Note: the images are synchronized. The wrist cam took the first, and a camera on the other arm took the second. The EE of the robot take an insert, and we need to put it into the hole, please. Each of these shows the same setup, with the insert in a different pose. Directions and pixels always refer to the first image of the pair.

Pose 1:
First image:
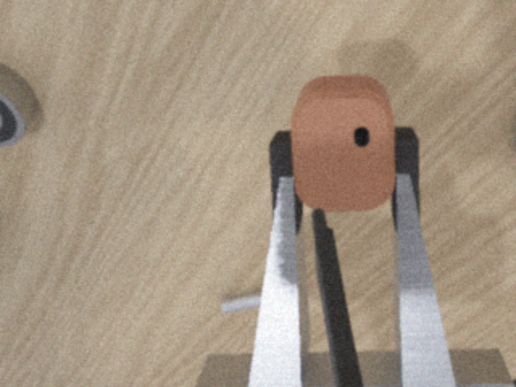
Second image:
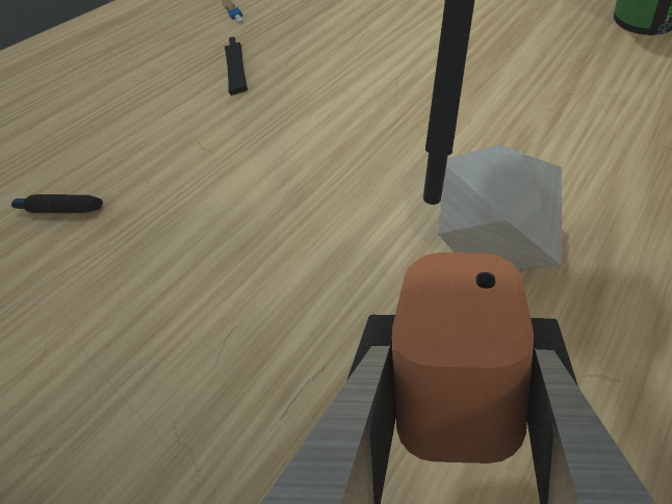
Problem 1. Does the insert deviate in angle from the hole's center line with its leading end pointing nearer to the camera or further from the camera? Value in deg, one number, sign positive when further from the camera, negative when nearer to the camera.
-11.9

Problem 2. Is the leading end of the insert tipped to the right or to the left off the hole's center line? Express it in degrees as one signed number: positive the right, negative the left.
-9.0

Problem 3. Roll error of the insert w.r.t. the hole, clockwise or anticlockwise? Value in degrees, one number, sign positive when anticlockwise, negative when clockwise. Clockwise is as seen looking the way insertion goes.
0.0

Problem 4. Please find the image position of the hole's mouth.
[361, 137]

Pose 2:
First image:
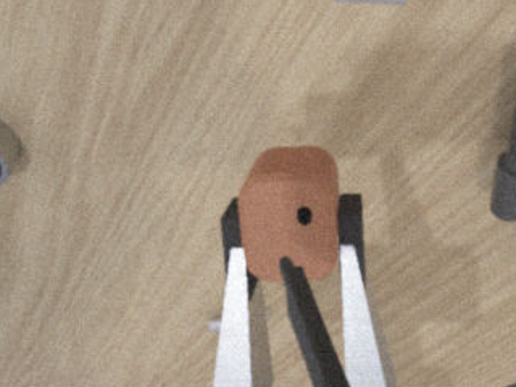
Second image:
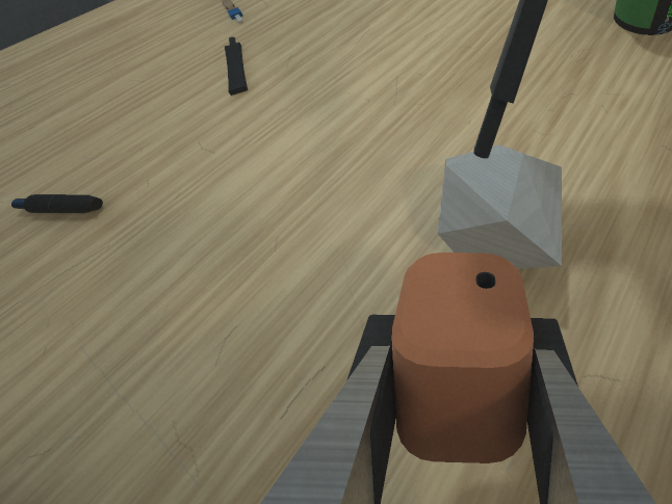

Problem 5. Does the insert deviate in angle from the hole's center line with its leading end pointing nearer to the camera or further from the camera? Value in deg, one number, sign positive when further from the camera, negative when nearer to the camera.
5.2

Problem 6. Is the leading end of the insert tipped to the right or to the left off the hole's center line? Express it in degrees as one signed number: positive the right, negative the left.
-15.6

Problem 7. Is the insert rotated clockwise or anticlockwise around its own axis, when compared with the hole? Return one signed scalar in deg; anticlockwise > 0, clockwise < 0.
-0.7

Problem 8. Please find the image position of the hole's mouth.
[304, 215]
